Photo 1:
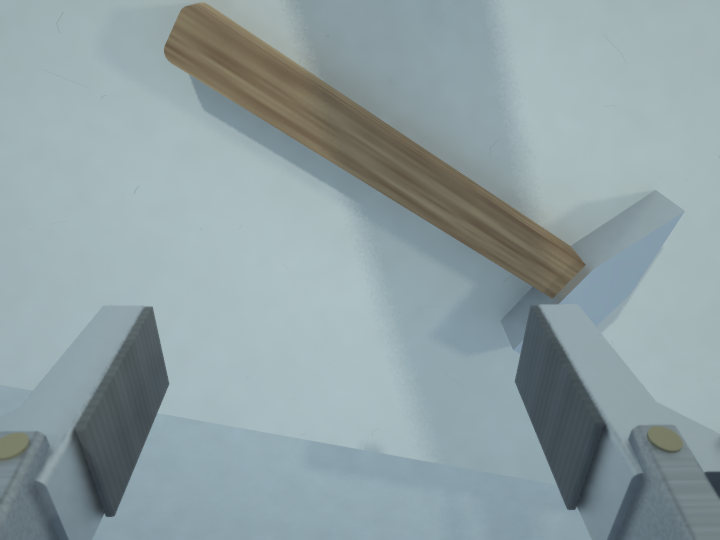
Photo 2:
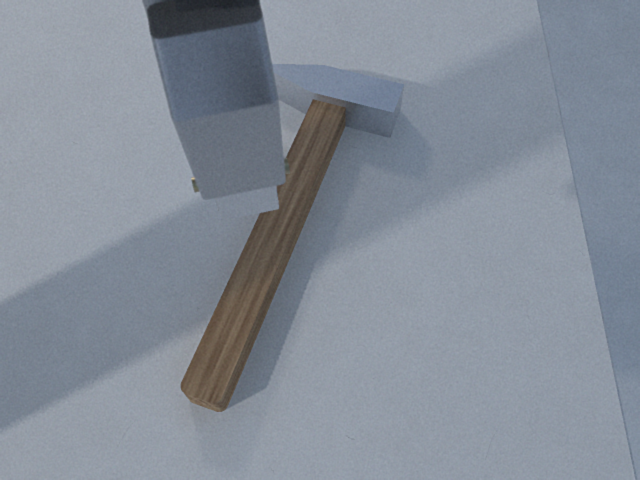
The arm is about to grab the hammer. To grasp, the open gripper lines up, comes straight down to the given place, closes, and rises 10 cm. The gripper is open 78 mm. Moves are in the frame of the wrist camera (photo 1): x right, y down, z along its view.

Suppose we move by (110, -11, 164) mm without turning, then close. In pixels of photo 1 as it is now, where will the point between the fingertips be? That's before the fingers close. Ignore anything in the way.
(562, 280)

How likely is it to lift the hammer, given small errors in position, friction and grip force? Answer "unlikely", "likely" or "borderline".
likely
